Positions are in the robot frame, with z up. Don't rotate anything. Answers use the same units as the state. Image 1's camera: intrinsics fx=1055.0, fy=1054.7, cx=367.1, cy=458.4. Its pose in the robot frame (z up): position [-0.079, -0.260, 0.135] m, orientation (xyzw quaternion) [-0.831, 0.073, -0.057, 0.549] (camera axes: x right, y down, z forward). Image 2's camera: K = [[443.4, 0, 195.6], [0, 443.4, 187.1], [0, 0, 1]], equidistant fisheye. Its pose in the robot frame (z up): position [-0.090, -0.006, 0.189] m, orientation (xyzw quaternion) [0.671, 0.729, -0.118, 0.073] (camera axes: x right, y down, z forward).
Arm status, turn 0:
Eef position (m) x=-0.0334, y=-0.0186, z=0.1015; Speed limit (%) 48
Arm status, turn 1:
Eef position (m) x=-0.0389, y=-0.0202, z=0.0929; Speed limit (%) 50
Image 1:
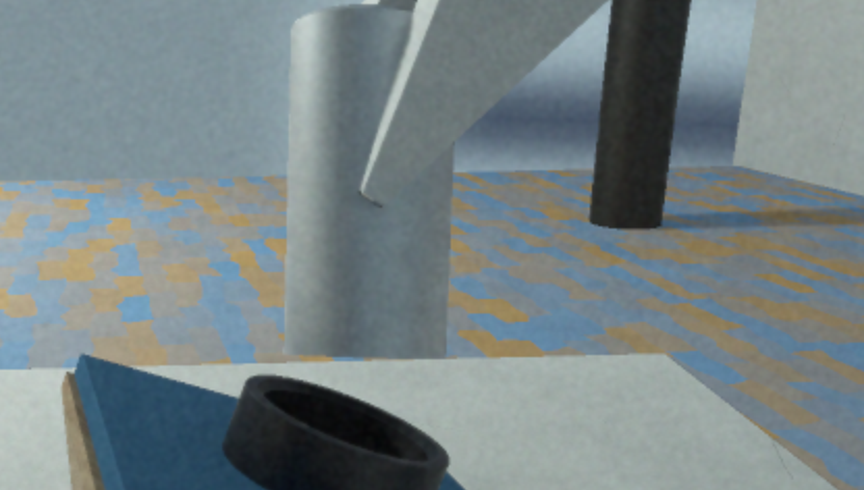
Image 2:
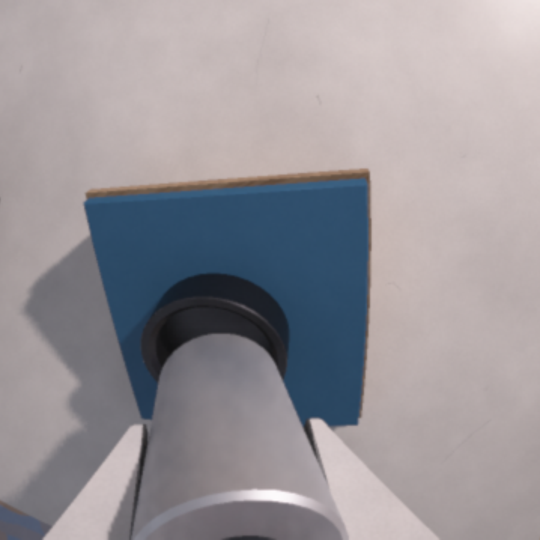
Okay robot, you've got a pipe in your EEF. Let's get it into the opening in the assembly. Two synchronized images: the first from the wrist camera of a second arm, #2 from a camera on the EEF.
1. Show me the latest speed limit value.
50%
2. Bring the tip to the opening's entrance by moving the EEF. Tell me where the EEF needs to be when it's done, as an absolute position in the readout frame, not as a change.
x=-0.0435, y=-0.0263, z=0.0800
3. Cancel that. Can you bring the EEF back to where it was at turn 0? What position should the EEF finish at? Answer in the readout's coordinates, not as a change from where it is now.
x=-0.0334, y=-0.0186, z=0.1015
